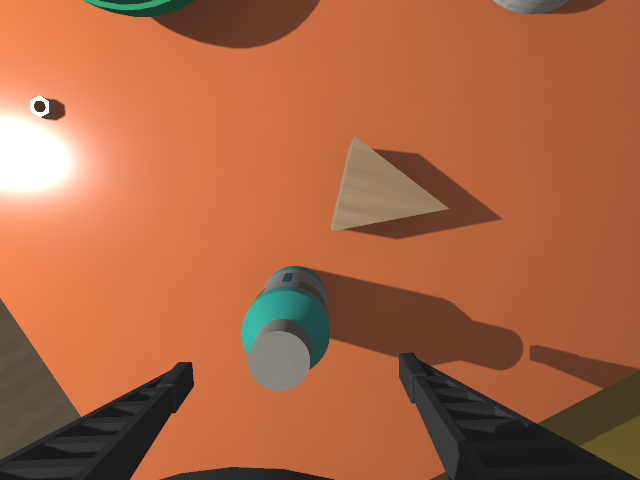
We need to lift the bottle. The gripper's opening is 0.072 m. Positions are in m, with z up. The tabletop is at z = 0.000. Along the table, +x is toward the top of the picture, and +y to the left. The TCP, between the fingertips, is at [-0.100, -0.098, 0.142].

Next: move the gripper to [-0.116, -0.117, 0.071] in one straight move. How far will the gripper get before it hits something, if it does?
About 0.050 m

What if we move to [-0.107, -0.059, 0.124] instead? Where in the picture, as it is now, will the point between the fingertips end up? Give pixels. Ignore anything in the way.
[202, 365]

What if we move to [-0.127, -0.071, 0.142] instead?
[221, 440]

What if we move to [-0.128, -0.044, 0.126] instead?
[165, 417]

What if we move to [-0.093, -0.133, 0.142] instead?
[396, 350]

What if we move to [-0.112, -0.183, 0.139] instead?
[528, 395]

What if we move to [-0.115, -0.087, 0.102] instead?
[279, 359]

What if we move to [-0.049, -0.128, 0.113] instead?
[370, 220]

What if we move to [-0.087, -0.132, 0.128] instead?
[386, 320]
